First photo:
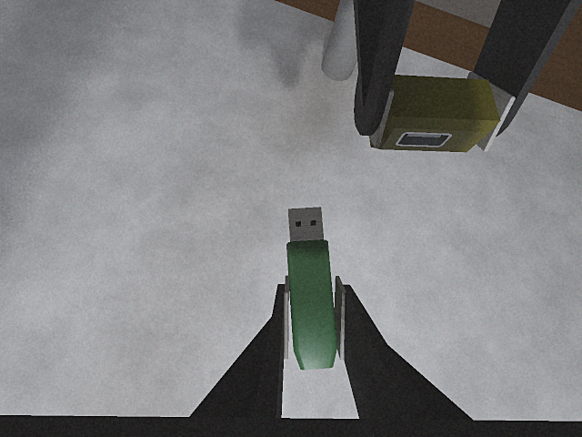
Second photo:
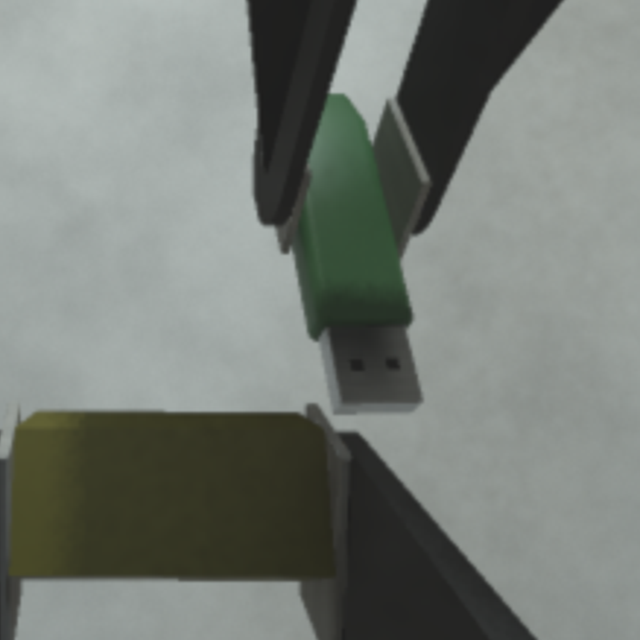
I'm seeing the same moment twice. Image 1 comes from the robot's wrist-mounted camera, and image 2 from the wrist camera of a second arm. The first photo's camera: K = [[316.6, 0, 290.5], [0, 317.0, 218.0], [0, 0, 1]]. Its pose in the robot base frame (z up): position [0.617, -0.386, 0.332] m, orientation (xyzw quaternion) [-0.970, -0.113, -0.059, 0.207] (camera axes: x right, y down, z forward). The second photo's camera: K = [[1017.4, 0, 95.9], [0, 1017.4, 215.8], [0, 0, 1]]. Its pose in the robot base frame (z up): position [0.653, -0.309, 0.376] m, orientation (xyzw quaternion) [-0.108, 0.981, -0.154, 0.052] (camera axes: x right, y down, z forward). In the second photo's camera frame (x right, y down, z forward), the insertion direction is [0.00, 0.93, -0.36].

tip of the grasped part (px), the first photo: (304, 208)
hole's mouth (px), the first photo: (423, 139)
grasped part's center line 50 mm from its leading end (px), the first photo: (315, 353)
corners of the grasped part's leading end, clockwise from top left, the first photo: (287, 208), (321, 206), (320, 209), (287, 211)
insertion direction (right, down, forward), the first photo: [-0.02, -0.94, 0.34]
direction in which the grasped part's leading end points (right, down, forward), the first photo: [-0.07, -0.98, 0.16]
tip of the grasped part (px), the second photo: (378, 408)
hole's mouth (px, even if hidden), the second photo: (194, 419)
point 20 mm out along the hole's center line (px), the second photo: (188, 242)
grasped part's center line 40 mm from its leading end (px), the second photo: (327, 172)
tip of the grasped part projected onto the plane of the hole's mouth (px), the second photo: (383, 464)
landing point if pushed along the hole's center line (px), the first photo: (303, 189)

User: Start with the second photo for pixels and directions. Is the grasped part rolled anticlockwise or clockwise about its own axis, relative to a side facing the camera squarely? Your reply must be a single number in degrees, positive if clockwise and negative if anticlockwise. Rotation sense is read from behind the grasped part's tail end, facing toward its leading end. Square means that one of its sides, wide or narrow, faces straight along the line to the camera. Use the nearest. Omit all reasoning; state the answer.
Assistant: -22

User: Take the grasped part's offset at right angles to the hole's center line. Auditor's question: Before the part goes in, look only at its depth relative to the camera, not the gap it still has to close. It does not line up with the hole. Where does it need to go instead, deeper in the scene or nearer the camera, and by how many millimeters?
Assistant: Nearer the camera, 39 mm

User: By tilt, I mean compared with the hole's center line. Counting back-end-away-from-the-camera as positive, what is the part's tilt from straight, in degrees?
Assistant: 9 degrees

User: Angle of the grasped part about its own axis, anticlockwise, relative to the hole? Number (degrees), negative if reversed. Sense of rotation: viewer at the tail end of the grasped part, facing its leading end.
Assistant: +5

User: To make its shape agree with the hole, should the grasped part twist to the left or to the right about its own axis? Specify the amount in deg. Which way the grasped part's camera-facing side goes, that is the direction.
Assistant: left, 5°

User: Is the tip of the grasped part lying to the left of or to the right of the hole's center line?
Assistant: right
